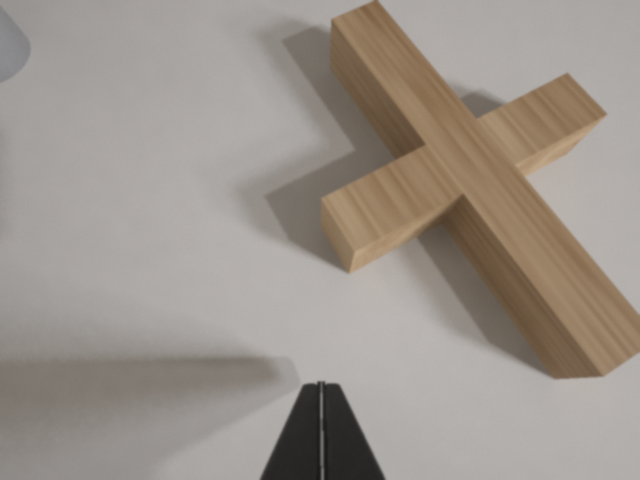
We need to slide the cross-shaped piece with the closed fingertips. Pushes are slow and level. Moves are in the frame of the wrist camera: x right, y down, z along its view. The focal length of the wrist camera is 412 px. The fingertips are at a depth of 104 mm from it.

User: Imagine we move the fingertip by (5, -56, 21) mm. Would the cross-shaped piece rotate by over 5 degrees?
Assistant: Yes

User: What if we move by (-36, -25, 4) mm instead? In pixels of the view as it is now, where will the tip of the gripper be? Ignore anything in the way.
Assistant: (183, 291)
